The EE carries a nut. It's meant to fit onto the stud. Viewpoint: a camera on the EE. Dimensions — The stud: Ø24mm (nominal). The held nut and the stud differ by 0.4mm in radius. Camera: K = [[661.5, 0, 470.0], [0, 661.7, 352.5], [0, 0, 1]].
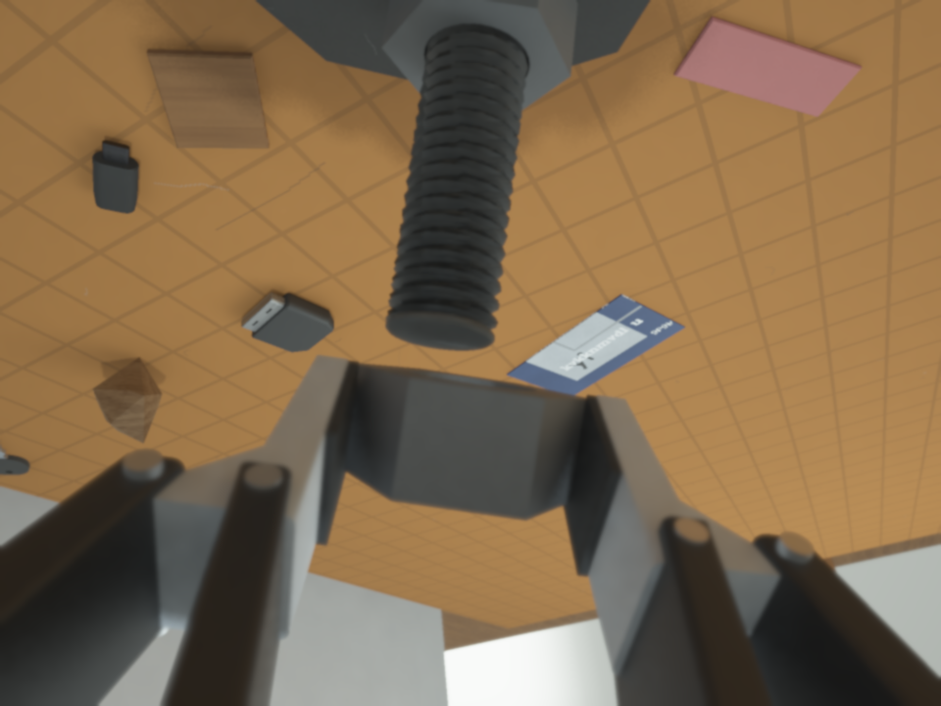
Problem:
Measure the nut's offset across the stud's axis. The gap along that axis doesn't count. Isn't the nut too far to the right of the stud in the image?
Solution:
Yes
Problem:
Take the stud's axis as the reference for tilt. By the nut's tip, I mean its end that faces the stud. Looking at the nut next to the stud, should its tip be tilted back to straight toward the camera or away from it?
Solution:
Its tip should be tilted back away from the camera.
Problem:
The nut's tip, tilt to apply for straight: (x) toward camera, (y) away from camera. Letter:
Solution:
y
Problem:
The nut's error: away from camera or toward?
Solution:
Toward the camera.
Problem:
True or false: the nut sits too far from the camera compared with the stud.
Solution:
False
